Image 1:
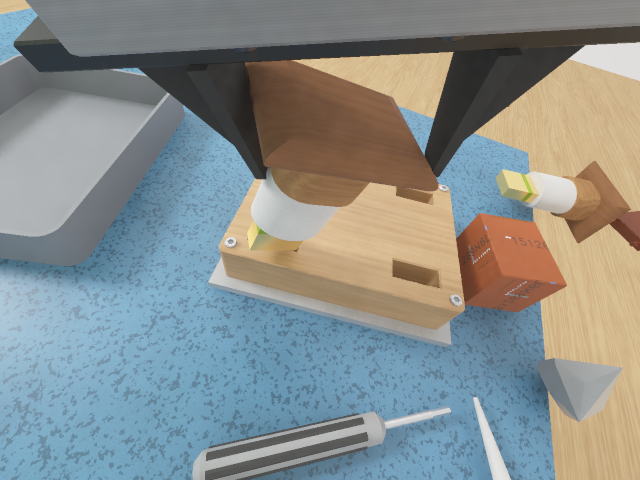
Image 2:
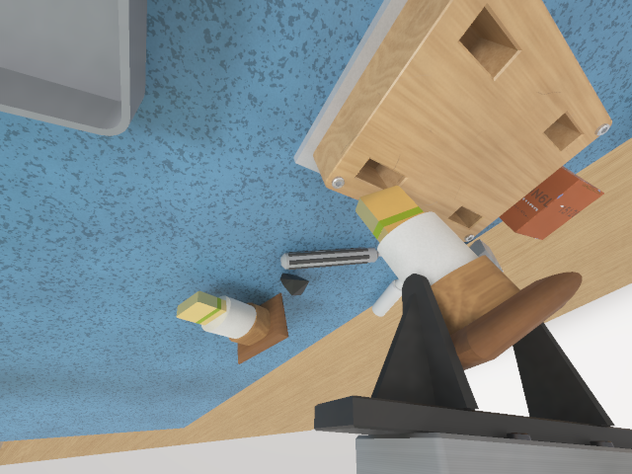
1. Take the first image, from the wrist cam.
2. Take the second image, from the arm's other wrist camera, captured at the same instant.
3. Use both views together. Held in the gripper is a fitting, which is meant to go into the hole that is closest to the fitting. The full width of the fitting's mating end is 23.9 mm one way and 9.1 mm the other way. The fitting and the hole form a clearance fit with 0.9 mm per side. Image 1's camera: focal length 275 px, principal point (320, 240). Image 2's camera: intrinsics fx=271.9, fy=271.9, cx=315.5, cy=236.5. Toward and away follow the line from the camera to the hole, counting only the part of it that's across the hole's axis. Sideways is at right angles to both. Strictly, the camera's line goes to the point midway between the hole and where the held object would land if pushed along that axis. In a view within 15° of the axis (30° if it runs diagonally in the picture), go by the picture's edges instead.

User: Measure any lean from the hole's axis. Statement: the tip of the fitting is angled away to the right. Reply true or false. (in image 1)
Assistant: false
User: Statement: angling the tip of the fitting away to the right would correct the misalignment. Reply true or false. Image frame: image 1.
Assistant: true
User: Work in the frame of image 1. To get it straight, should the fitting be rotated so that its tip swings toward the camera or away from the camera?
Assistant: Toward the camera
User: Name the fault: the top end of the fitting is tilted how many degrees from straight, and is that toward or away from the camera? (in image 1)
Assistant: 5 degrees toward the camera
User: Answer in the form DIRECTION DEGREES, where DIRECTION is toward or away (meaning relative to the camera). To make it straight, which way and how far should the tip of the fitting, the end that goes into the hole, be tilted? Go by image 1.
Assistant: toward 5
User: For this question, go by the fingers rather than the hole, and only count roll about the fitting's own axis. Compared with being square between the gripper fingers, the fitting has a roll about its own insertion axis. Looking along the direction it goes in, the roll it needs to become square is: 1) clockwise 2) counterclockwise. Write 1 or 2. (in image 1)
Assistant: 1
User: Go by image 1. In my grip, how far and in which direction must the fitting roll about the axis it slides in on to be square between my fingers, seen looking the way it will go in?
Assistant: 18° clockwise
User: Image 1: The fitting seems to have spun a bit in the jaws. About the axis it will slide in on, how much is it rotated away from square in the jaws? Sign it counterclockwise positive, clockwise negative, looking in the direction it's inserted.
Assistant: 18°
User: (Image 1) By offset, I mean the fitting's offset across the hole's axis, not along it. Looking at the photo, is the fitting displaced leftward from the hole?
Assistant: Yes
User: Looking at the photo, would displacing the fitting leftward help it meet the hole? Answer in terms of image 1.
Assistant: No
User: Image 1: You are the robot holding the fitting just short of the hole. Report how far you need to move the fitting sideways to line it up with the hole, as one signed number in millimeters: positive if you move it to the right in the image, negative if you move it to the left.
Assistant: +2.0 mm
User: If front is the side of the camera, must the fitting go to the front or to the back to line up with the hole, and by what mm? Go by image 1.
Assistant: To the back, 7.9 mm.
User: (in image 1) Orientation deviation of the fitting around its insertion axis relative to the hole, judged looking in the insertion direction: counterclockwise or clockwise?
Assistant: counterclockwise
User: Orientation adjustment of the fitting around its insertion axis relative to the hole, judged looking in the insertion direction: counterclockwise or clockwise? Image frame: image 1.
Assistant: clockwise
